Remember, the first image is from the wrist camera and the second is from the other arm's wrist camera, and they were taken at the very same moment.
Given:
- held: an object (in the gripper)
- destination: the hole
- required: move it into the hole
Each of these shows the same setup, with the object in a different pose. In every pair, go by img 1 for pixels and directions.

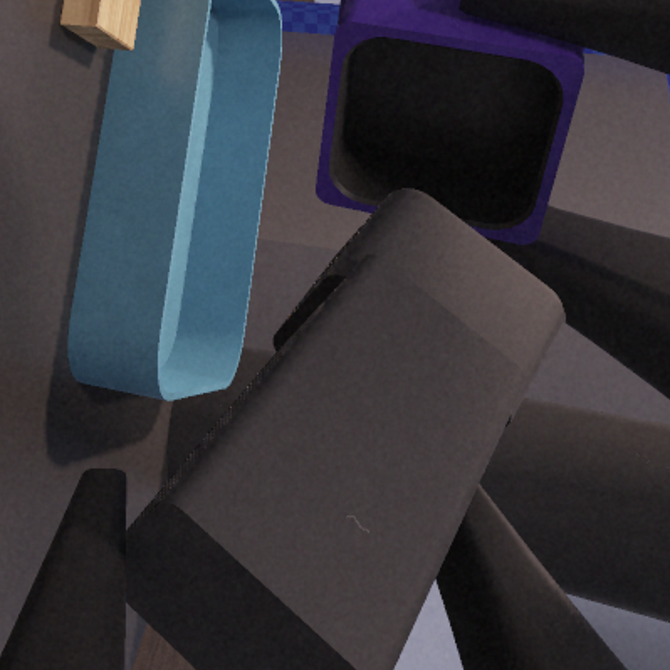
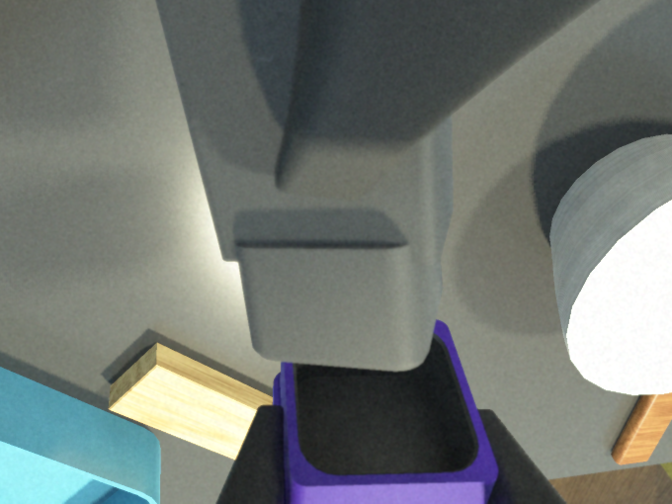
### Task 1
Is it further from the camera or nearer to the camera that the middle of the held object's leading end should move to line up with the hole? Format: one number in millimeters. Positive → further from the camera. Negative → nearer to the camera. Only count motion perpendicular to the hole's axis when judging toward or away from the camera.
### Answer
-7.6
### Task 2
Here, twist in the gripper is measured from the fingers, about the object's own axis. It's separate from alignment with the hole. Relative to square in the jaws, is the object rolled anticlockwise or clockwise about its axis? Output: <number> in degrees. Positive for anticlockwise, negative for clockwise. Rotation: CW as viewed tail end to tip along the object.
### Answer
-15
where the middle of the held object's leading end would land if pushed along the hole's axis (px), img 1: [456, 180]
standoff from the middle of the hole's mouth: 23.1 mm

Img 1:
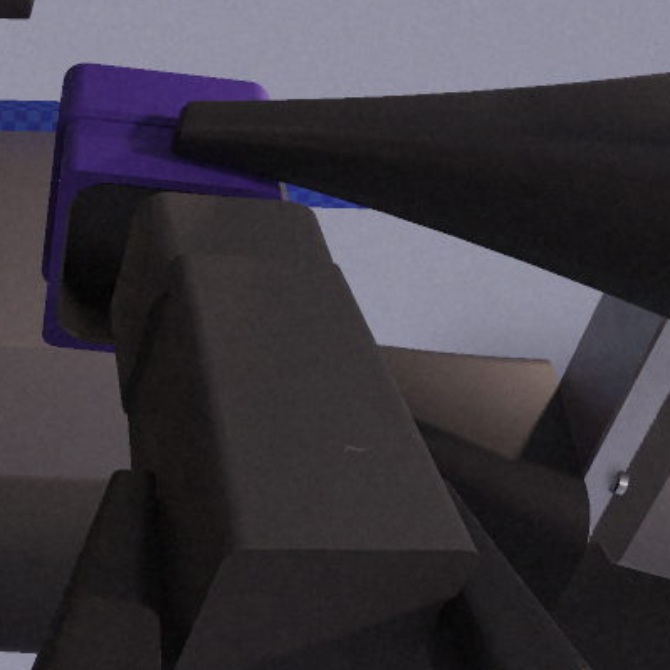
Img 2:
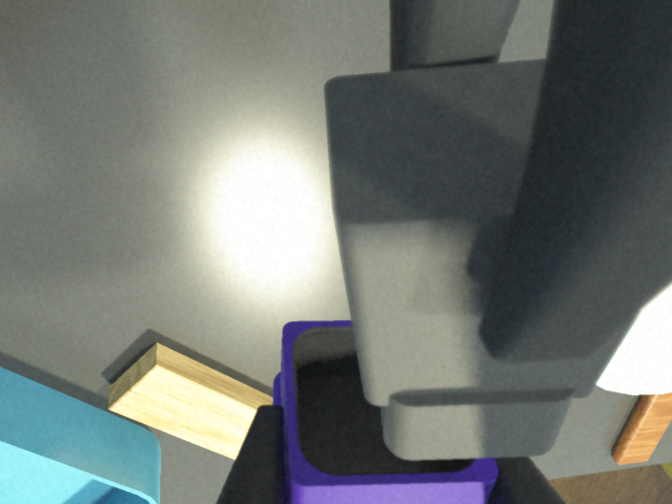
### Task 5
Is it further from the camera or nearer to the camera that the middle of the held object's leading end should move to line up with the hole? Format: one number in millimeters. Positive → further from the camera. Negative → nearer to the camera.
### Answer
+9.4
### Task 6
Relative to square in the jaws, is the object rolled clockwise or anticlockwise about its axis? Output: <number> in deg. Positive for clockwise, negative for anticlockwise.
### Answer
+10
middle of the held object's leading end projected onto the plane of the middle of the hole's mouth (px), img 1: [205, 220]
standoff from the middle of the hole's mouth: 10.2 mm

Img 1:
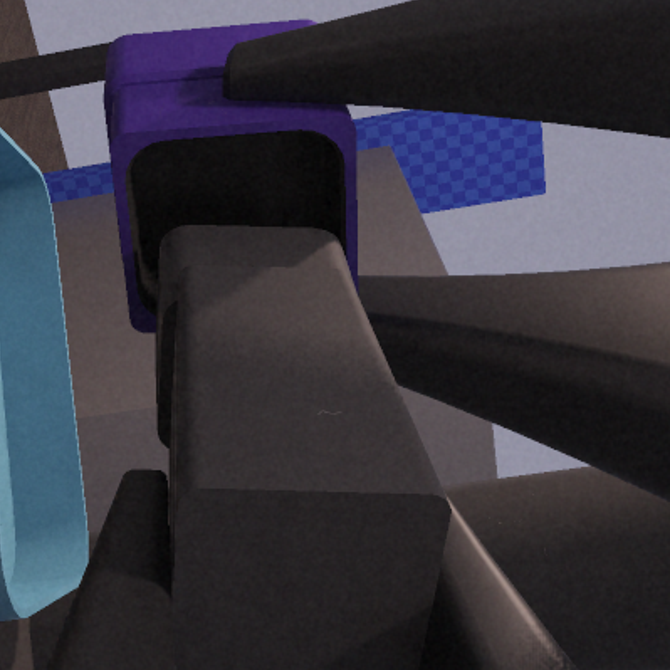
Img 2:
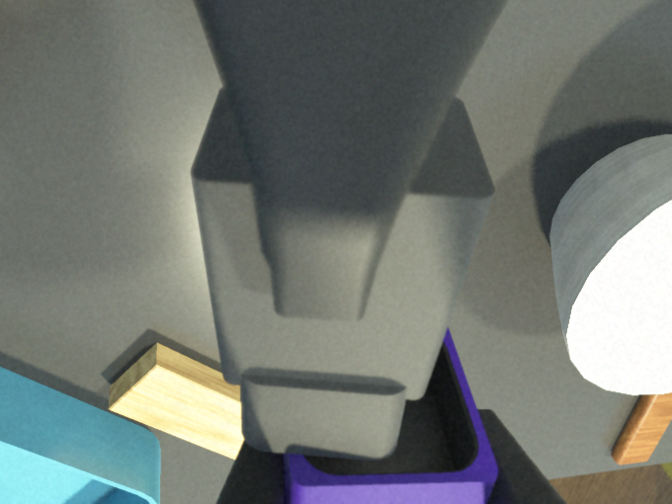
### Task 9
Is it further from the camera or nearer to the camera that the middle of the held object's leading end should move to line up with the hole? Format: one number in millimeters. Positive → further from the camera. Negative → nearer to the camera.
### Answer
-11.0
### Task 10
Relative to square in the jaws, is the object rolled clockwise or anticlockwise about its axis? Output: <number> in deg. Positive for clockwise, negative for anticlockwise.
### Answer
0
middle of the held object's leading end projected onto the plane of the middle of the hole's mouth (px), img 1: [244, 293]
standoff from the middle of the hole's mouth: 1.1 mm

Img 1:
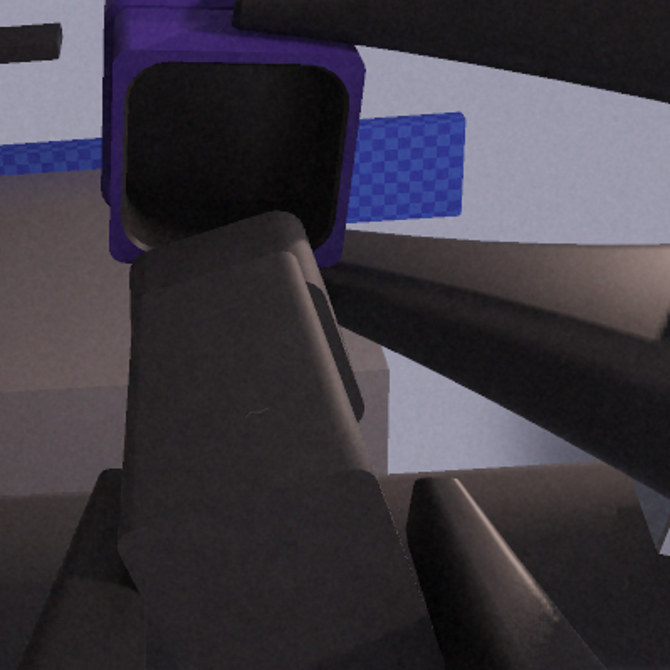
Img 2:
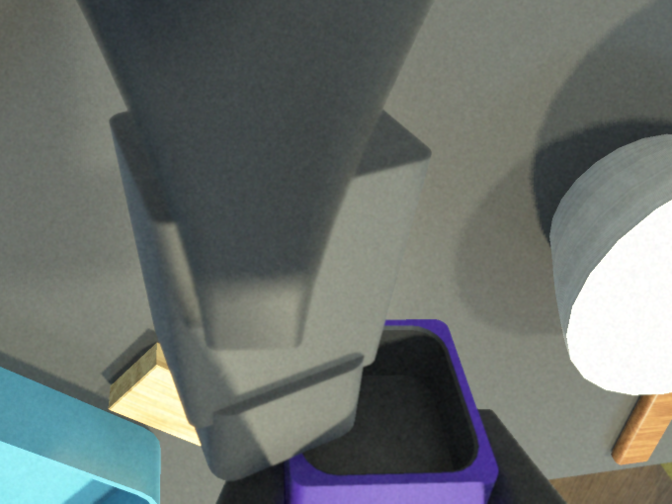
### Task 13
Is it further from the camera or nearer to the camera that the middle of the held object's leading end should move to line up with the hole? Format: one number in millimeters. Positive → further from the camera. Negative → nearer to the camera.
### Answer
-21.3
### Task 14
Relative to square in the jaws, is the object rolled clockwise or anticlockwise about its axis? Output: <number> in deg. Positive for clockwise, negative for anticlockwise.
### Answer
-22
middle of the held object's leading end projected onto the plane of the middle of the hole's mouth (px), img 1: [233, 290]
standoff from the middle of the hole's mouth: 1.7 mm
